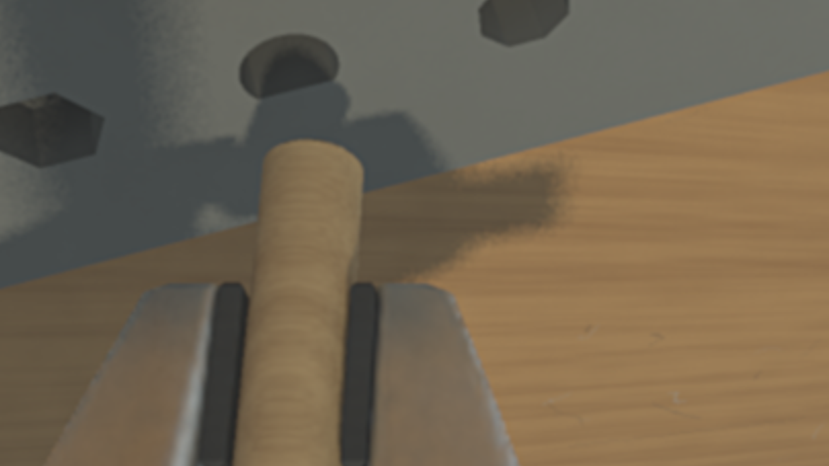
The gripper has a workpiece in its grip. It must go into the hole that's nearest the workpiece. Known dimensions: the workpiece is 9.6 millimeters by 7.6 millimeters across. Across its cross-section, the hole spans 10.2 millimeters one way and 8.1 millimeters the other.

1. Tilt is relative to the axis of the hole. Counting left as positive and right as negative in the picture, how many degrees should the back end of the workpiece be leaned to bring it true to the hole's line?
-15.6°
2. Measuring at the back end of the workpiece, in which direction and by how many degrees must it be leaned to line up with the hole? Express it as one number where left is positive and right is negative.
-15.6°
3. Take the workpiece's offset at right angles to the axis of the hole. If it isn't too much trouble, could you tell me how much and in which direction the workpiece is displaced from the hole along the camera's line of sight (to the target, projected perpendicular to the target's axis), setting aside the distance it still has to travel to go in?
1.1 mm away from the camera
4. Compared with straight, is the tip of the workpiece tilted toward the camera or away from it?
The tip is tilted 2.6° toward the camera.
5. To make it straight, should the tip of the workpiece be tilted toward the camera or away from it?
The tip should be tilted 2.6° away from the camera.
